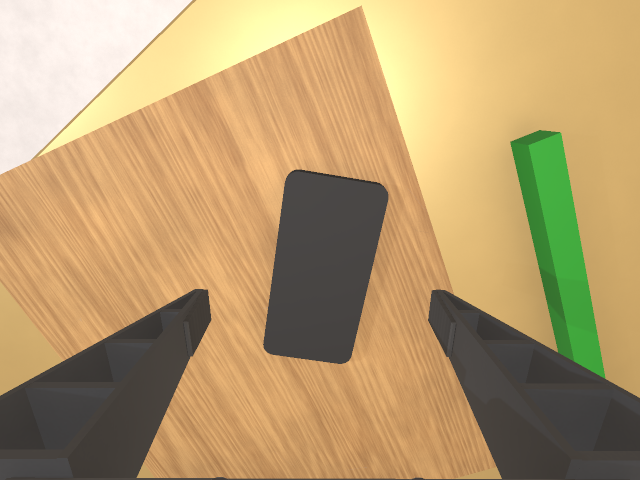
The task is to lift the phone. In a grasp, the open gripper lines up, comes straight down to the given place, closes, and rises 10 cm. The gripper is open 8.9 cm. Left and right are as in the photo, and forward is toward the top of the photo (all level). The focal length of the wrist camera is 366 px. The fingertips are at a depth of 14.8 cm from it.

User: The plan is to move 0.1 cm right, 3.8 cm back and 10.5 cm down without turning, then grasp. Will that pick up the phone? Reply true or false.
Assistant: true
